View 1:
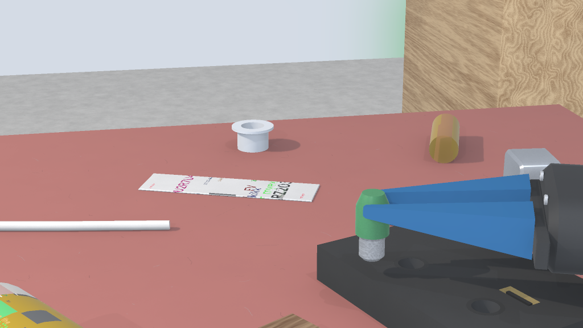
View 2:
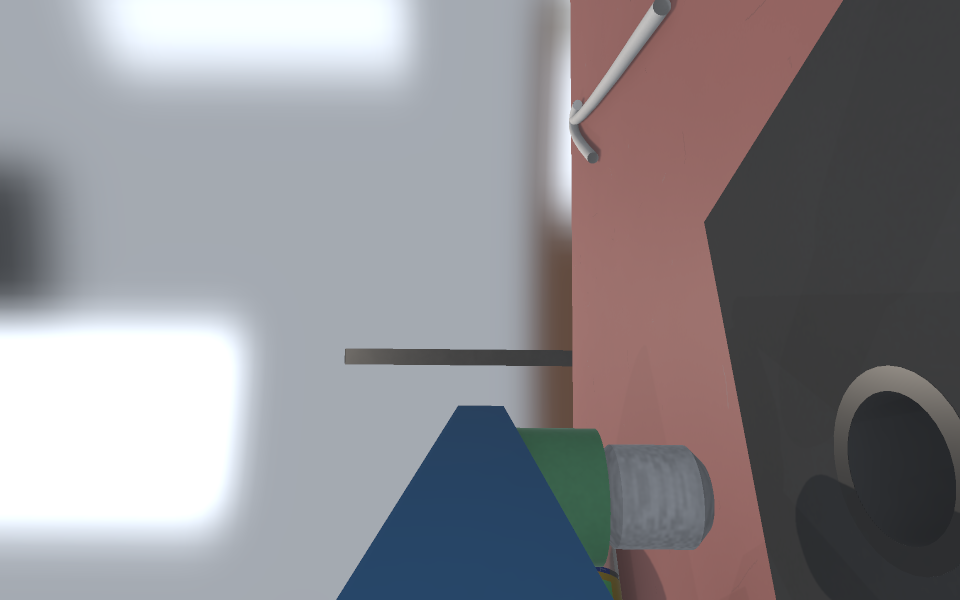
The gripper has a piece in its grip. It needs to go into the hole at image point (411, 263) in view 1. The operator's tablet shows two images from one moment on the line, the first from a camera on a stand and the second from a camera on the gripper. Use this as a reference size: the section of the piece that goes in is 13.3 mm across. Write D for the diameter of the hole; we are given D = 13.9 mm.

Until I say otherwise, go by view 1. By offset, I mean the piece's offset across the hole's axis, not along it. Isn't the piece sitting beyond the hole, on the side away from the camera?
No

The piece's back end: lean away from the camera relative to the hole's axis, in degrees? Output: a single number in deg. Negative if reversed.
0

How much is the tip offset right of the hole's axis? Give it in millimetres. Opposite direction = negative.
-20.7

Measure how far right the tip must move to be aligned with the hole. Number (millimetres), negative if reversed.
20.7
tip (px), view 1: (371, 257)
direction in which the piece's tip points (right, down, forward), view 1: [0.00, 0.95, 0.32]
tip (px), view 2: (700, 496)
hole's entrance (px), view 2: (895, 466)
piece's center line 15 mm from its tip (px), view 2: (588, 495)
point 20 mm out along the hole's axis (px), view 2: (680, 464)
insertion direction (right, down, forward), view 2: [1.00, 0.01, 0.00]
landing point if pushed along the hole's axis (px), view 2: (768, 496)
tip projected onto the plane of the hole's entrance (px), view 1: (371, 274)

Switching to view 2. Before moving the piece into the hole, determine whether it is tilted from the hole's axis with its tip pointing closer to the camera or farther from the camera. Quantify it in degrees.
0°
